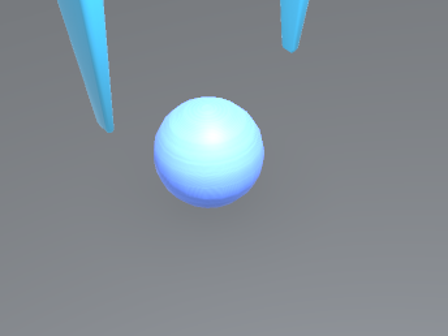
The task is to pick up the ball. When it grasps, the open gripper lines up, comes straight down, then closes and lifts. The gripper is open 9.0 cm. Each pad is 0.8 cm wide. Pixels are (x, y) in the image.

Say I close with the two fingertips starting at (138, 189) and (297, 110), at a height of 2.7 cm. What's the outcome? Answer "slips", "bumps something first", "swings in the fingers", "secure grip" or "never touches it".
secure grip
